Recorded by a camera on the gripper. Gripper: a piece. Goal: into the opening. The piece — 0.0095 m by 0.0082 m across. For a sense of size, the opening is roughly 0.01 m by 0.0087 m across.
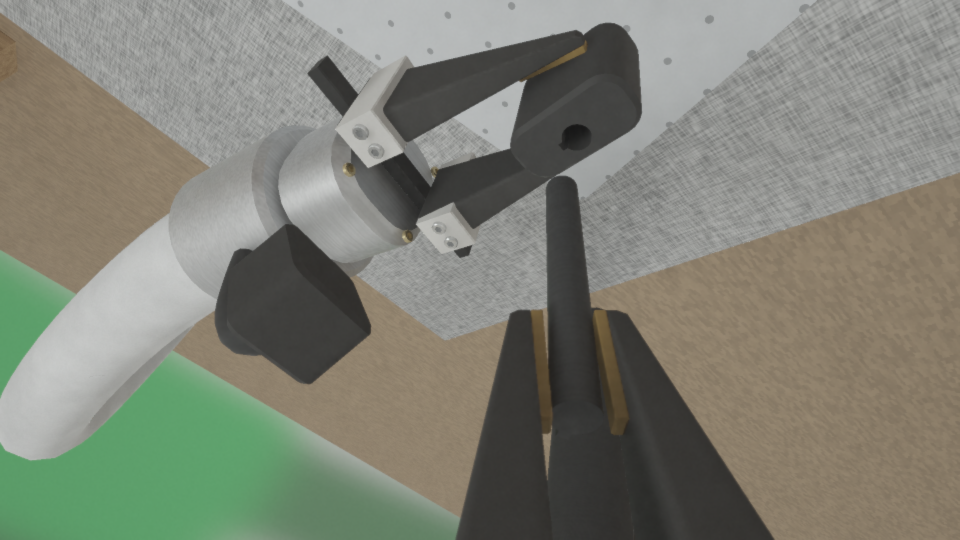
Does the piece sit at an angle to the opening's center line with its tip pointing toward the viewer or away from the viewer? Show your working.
Tip at (561, 189)
50 mm back along its center line: (569, 319)
If it were straight, that would be at (542, 346)
The difference has a component of 26.0 px toward the viewer
At about 3.19 px/mm, that's 26.0 / 3.19 = 8.2 mm
Its back end leans asin(8.2 / 50) = 9° that way, so its tip points away from the viewer
So: away

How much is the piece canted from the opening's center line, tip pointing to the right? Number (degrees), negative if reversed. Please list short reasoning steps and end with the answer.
Tip at (561, 189)
50 mm back along its center line: (569, 319)
If it were straight, that would be at (542, 346)
The difference has a component of 23.6 px to the right
At about 5.33 px/mm, that's 23.6 / 5.33 = 4.4 mm
Its back end leans asin(4.4 / 50) = 5° that way, so its tip points to the left
So: -5

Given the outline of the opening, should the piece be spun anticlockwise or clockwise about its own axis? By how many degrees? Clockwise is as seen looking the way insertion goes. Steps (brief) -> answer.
Across its tip, its midline runs from (546, 184) to (576, 194)
Matched to the opening, that would run from (552, 178) to (571, 200)
So it's rolled about 30° anticlockwise
So: 30° clockwise

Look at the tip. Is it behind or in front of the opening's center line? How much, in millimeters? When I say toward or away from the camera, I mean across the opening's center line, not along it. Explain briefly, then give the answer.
Tip at (561, 189), opening at (576, 137)
Gap along the axis ≈ 23.0 mm
Pushed straight in, it lands at (567, 140)
Its miss has a component of 3.9 px away from the viewer
Scale that way ≈ 3.03 px/mm
Offset = 3.9 / 3.03 = 1.3 mm
So: 1.3 mm behind

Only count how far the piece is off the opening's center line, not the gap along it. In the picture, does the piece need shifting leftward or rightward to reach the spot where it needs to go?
It needs shifting rightward.

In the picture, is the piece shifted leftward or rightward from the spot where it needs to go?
It's shifted leftward.
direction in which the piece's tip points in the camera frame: [0.09, -0.60, 0.79]
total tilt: 11°
